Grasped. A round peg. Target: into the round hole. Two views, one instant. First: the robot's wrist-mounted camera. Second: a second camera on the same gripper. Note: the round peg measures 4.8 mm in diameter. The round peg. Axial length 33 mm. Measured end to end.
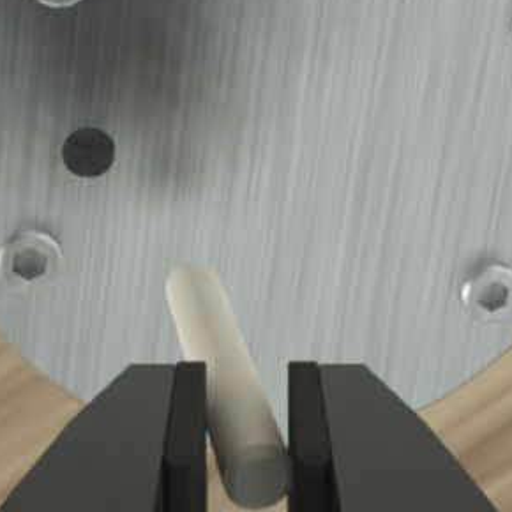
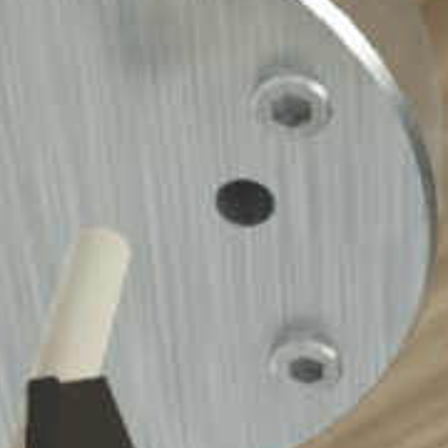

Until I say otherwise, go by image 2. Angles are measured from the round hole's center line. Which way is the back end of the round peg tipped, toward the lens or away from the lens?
Away from the lens

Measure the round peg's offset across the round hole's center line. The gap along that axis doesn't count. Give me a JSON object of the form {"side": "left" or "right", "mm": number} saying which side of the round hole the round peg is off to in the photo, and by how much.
{"side": "left", "mm": 10.8}

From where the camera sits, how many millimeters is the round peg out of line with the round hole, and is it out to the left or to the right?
10.8 mm, to the left

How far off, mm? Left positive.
10.8 mm

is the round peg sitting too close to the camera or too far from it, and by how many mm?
too close to the camera, 4.3 mm

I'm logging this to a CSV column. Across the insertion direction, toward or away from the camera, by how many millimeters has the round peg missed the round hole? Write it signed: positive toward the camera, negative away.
4.3
